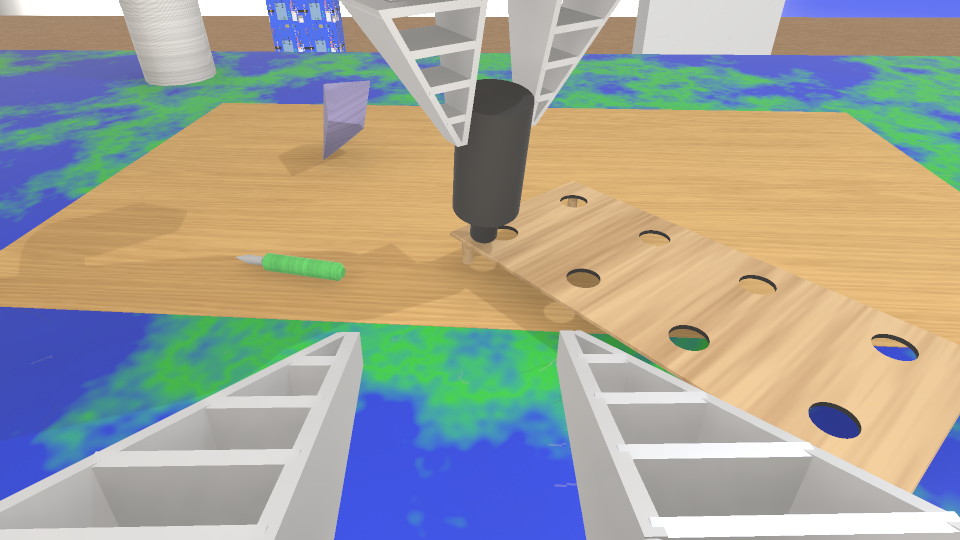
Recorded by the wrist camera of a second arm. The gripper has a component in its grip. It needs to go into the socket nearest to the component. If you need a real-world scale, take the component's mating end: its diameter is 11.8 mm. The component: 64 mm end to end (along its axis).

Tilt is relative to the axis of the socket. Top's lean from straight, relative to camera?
10° toward the camera.
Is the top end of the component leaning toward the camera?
Yes
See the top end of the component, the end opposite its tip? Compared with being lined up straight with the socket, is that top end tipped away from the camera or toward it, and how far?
Toward the camera, 10 degrees.
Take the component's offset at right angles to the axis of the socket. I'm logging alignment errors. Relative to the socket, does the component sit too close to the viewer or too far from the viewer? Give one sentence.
It sits too close to the viewer.
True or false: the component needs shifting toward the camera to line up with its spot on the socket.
False
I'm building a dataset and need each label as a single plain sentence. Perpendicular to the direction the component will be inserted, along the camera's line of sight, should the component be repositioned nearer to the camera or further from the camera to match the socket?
It should be repositioned further from the camera.
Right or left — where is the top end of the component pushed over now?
It is pushed over to the right.
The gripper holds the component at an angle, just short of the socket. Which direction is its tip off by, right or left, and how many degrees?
Left, 4 degrees
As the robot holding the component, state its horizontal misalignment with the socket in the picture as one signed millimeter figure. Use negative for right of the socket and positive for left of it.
+9 mm
